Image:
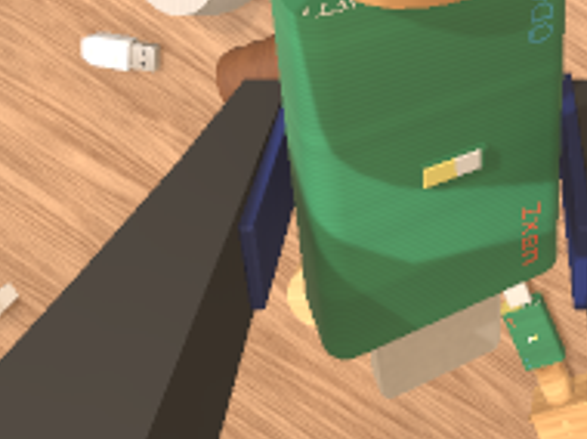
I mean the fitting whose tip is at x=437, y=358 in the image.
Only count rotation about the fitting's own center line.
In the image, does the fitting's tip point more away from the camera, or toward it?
away
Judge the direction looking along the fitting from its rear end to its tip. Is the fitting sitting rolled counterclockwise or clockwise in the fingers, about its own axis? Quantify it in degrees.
counterclockwise, 27°
